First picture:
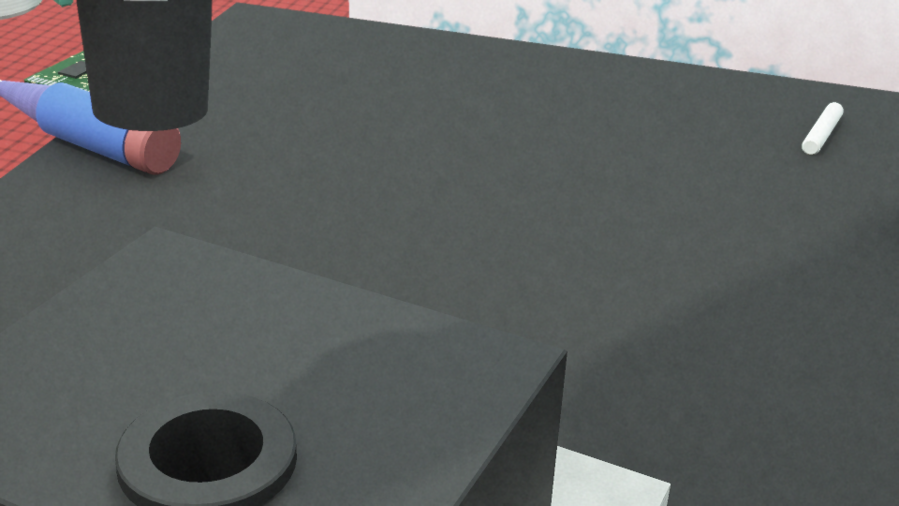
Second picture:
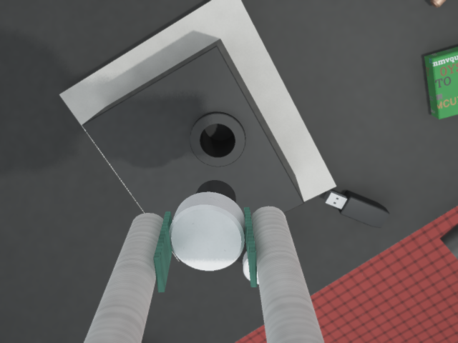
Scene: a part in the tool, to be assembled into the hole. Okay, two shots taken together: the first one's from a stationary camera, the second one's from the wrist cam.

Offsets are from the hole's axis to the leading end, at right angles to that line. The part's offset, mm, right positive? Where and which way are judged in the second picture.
2.7 mm

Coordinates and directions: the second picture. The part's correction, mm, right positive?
-2.7 mm

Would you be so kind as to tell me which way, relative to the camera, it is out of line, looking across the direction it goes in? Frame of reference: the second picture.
Away from the camera

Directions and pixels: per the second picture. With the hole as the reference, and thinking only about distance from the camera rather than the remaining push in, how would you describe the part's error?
Further from the camera than the target

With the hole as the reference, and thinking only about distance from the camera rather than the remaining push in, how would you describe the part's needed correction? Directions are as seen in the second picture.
Closer to the camera

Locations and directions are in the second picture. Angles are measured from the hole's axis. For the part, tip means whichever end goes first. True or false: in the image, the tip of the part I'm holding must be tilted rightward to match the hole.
False

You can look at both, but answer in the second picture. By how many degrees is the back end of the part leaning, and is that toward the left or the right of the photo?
3°, toward the left.

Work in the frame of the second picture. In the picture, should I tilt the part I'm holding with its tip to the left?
Yes
